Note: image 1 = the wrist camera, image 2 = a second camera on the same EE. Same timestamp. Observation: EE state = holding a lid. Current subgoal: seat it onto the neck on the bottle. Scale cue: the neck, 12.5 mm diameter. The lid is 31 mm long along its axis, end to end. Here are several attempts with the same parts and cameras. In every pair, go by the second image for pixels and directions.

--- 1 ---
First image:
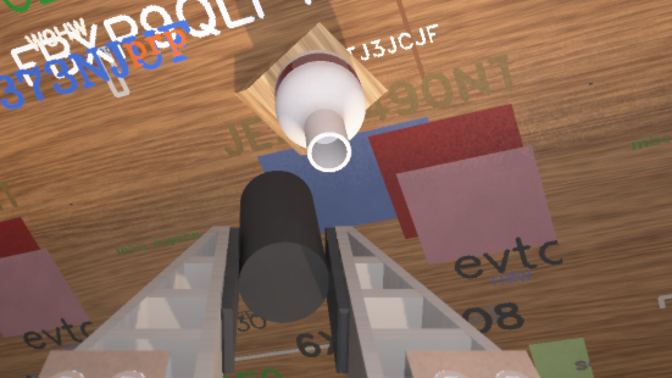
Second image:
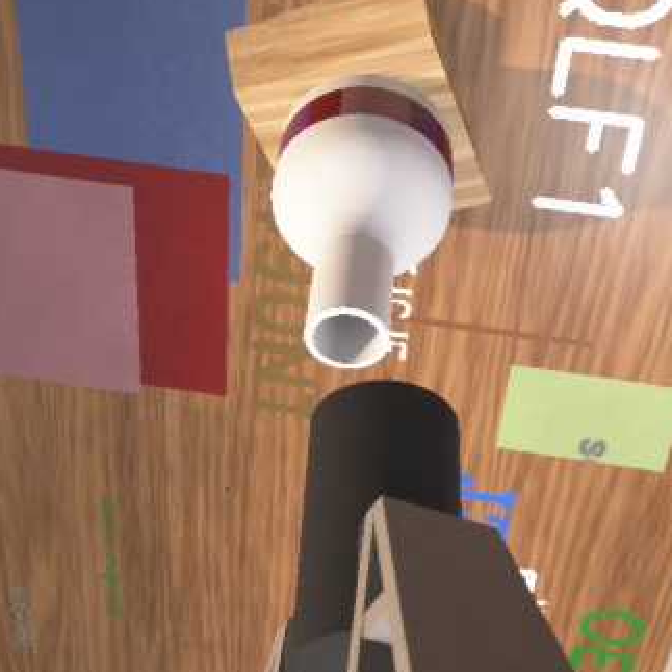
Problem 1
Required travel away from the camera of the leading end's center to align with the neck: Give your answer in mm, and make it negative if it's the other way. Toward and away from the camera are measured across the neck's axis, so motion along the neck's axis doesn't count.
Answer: 14
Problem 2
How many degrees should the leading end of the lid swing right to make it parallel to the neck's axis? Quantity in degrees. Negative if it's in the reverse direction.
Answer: 1.8
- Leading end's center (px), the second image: (384, 426)
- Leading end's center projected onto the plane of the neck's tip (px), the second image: (395, 271)
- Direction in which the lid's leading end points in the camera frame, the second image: [0.03, -0.74, 0.67]

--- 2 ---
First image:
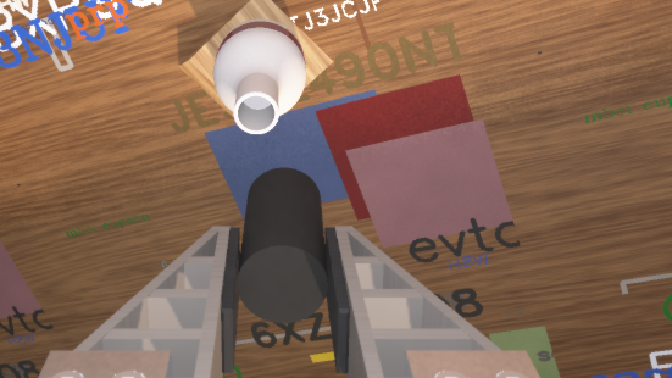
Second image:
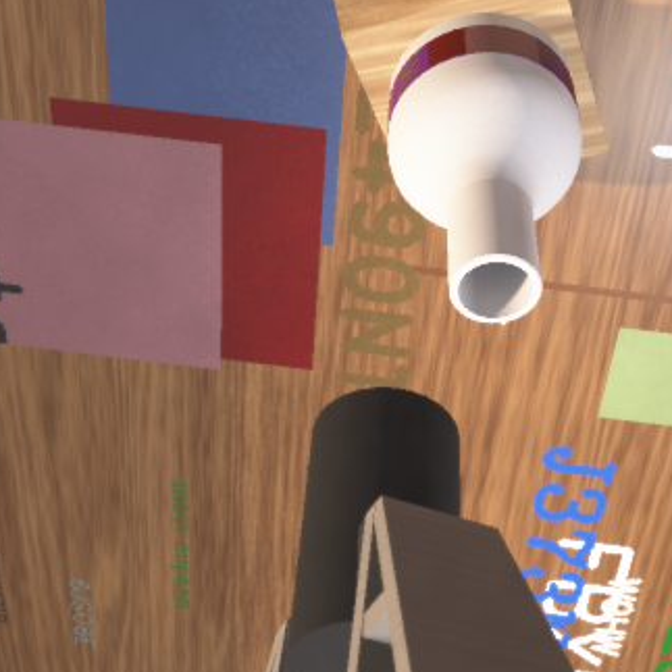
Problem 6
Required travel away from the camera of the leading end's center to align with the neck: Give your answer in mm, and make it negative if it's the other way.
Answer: -1
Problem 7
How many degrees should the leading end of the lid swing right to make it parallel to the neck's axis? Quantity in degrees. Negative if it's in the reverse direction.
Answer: -0.8
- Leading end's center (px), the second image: (385, 437)
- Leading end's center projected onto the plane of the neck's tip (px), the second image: (389, 298)
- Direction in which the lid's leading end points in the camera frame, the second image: [0.04, -0.68, 0.73]

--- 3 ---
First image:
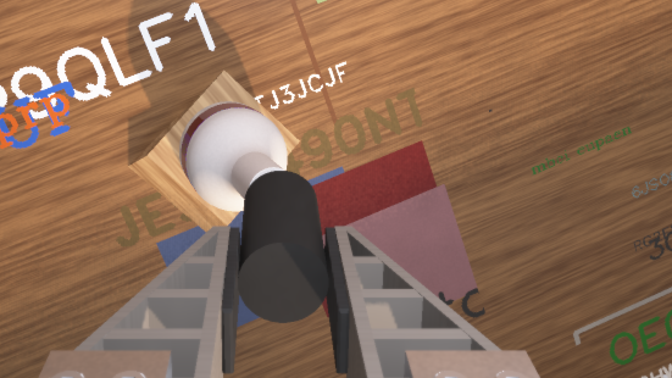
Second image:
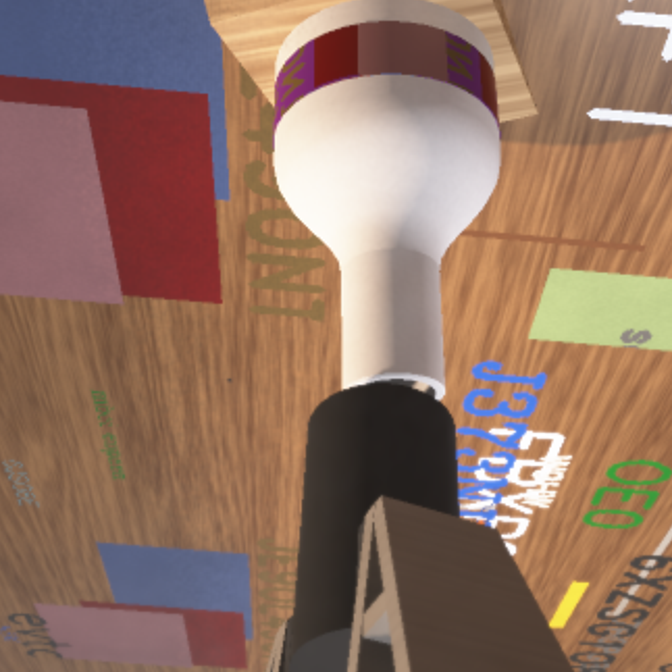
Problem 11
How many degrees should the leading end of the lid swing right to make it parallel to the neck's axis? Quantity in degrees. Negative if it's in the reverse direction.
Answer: -1.6
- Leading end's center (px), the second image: (381, 430)
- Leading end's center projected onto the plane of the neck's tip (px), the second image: (380, 395)
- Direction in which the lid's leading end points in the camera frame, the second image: [0.01, -0.71, 0.70]

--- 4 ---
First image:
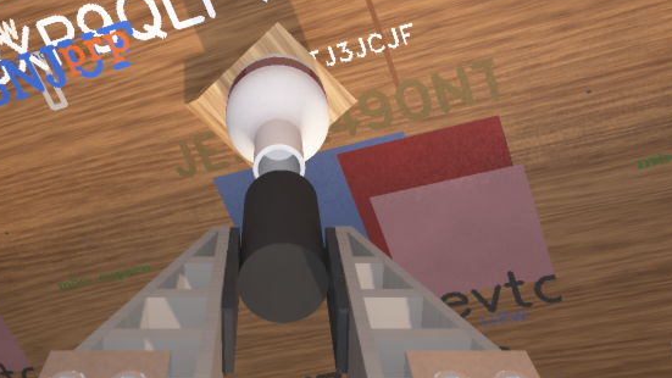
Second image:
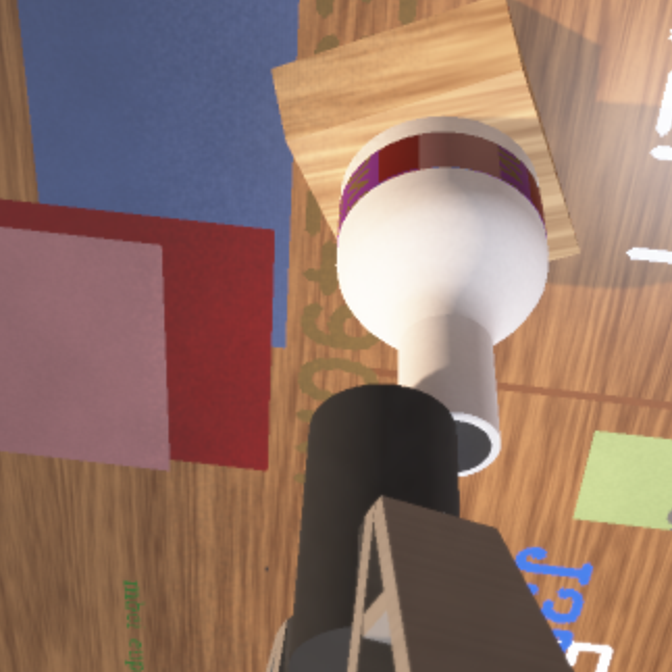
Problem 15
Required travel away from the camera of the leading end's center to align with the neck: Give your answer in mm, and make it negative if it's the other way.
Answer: 3
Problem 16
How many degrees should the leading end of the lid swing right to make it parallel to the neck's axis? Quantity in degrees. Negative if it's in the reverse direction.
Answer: -0.4
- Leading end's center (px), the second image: (382, 431)
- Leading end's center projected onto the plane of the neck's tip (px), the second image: (382, 430)
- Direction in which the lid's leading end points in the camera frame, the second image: [0.02, -0.71, 0.70]

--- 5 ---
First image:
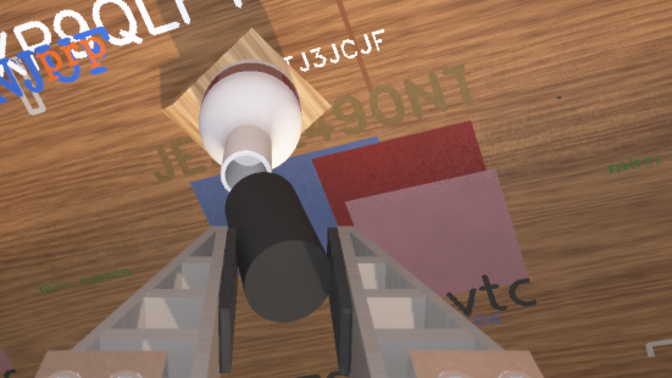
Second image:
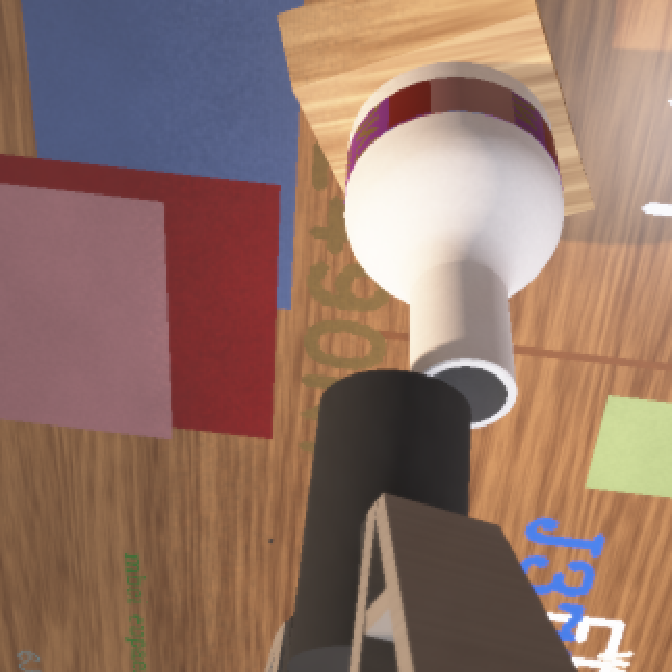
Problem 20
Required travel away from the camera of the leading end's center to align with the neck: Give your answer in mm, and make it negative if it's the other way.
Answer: 0
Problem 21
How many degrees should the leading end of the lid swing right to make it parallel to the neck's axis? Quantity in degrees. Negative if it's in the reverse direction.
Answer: -4.1
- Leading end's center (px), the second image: (395, 409)
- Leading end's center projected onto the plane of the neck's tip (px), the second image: (395, 397)
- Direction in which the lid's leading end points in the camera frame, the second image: [0.08, -0.83, 0.56]

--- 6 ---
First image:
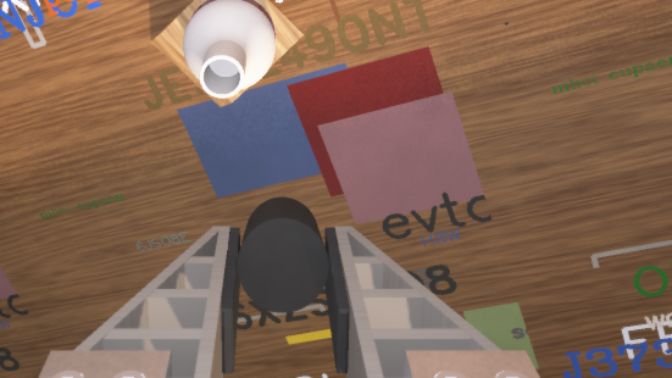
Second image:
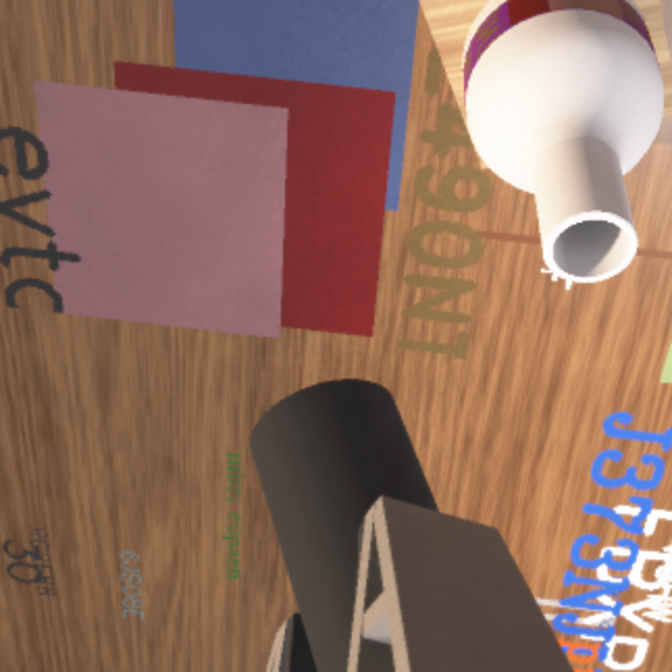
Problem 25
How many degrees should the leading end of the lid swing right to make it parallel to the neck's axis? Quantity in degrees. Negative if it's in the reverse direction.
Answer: 18.1
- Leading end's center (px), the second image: (322, 424)
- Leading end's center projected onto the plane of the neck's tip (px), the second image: (333, 259)
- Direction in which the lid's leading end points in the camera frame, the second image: [-0.31, -0.77, 0.56]
